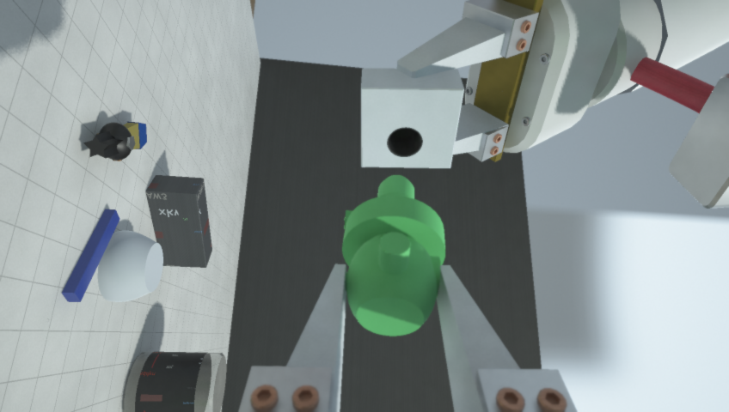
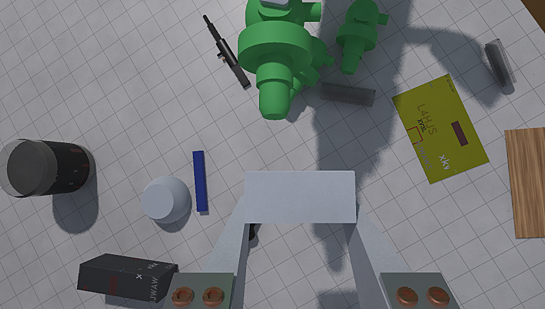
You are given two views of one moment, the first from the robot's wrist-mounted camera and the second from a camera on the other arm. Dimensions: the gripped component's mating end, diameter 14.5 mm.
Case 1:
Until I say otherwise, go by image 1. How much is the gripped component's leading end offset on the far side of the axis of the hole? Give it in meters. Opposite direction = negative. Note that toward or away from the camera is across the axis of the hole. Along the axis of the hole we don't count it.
0.0027
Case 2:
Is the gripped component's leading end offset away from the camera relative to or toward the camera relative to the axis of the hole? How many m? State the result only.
away, 0.0027 m
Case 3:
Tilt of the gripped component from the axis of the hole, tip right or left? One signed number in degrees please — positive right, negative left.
4
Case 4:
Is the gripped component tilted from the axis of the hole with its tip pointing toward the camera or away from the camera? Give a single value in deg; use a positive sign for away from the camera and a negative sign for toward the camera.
1
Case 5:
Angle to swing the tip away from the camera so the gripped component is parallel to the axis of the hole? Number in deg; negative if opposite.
-1
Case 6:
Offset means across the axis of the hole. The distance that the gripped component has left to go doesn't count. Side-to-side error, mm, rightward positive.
-4.6 mm
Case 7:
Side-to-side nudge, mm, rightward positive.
4.6 mm
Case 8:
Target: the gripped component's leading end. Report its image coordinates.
[396, 185]
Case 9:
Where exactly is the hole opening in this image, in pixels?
[404, 142]
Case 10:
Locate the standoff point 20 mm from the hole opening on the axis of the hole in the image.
[407, 169]
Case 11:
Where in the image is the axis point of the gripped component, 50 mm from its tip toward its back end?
[391, 283]
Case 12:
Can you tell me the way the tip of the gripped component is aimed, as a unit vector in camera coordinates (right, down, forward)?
[0.09, -0.66, 0.74]
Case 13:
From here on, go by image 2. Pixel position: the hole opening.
[282, 173]
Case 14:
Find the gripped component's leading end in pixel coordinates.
[274, 117]
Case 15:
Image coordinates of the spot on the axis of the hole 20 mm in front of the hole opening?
[282, 128]
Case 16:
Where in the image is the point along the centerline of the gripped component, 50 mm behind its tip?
[274, 17]
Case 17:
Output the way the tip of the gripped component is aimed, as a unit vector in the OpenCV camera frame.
[0.00, 0.99, -0.17]
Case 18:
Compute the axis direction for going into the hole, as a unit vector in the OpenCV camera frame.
[0.00, 0.99, -0.11]
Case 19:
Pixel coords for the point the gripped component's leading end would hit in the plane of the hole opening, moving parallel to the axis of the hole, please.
[274, 174]
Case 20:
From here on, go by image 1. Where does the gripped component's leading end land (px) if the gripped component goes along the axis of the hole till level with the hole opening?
[394, 148]
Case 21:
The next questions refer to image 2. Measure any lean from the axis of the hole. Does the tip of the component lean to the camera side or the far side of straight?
It leans to the camera side, by 4°.
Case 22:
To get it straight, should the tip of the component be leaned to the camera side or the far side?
Lean it 4° to the far side.
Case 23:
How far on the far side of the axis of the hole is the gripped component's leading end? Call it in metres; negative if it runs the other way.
0.0043
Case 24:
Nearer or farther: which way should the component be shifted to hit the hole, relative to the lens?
Nearer
